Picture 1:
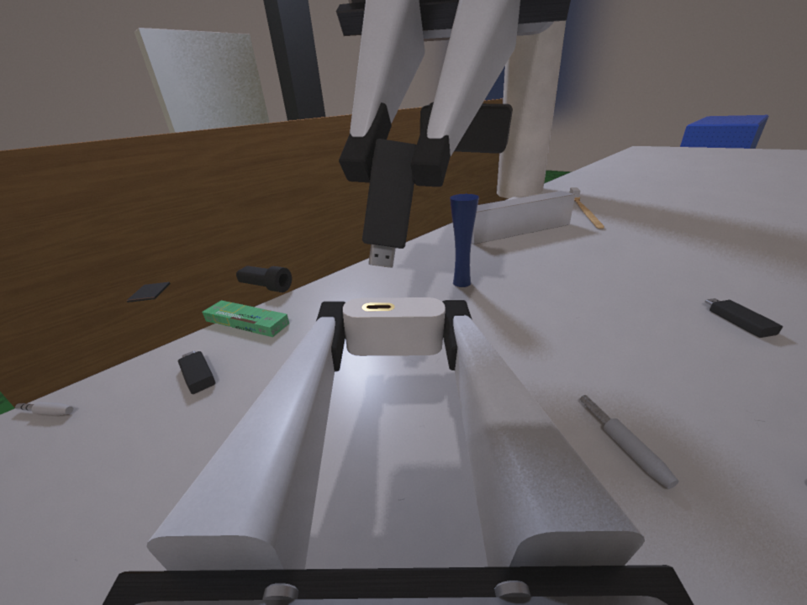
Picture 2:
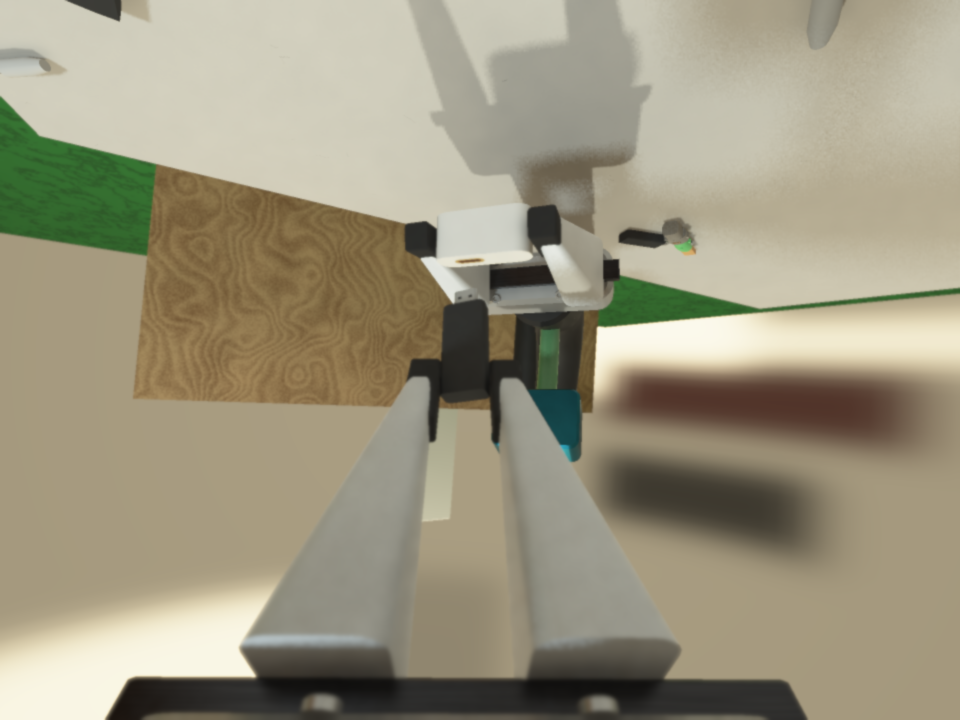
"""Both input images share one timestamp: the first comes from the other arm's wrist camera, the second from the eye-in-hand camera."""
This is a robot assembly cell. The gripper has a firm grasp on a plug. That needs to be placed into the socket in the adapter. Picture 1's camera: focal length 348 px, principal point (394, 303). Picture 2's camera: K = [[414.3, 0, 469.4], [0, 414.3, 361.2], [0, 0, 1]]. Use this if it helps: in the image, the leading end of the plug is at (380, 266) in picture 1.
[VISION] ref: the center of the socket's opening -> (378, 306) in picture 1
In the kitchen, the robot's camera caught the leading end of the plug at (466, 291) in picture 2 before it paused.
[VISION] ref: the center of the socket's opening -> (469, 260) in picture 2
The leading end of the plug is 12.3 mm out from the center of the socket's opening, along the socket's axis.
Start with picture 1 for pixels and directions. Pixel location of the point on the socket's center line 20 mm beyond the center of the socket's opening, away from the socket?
(376, 251)

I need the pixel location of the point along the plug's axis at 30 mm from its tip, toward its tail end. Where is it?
(393, 175)

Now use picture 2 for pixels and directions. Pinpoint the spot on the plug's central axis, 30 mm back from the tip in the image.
(465, 368)

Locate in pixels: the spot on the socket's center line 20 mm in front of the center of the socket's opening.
(469, 316)

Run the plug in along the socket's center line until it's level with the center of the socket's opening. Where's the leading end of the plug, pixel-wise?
(466, 255)

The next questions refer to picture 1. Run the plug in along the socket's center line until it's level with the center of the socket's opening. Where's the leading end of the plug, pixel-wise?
(381, 298)

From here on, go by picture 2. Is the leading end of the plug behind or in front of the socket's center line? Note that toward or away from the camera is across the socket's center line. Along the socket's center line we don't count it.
In front

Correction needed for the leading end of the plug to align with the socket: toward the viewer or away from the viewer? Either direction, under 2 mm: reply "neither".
Away

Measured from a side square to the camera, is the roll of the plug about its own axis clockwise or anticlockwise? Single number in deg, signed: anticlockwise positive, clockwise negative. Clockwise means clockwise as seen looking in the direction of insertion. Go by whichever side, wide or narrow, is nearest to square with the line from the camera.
18

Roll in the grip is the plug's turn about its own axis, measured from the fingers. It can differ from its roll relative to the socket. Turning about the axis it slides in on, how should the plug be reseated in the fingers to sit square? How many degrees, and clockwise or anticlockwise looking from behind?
18 degrees clockwise

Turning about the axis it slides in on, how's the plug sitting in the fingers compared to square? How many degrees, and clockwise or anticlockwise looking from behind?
18 degrees anticlockwise

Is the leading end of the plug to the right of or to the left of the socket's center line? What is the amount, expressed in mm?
Left, 1 mm

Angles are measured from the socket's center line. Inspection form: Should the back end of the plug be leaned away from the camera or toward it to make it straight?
The back end should be leaned 28° away from the camera.
